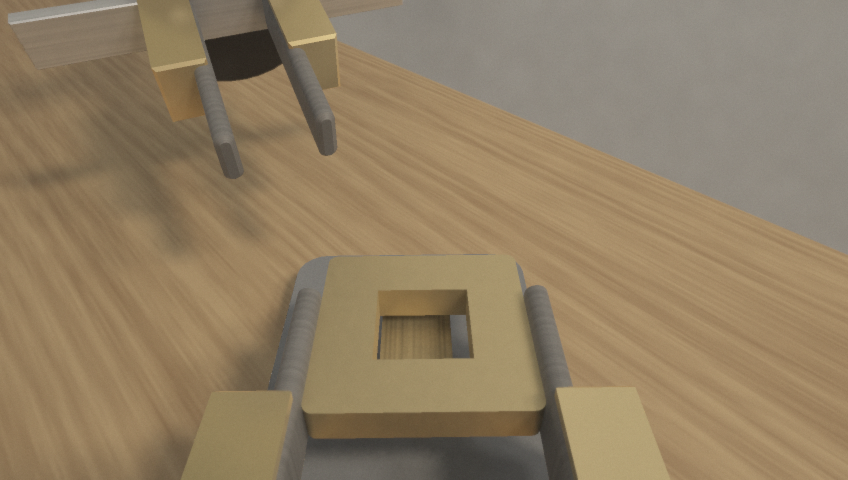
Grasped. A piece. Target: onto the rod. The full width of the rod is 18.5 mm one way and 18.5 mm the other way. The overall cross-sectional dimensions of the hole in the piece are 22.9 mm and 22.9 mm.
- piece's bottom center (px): [423, 347]
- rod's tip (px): [416, 334]
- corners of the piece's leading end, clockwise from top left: [333, 281], [511, 279], [542, 436], [305, 439]
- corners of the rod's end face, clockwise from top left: [383, 309], [449, 308], [452, 360], [379, 361]
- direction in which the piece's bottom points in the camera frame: [0.01, 0.79, 0.61]
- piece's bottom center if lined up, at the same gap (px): [416, 325]
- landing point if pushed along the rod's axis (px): [423, 356]

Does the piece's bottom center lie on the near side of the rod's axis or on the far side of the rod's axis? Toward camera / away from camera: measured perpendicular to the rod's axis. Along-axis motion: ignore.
near side

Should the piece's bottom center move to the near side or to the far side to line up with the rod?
far side

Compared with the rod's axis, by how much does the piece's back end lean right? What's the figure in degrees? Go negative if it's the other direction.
0.0
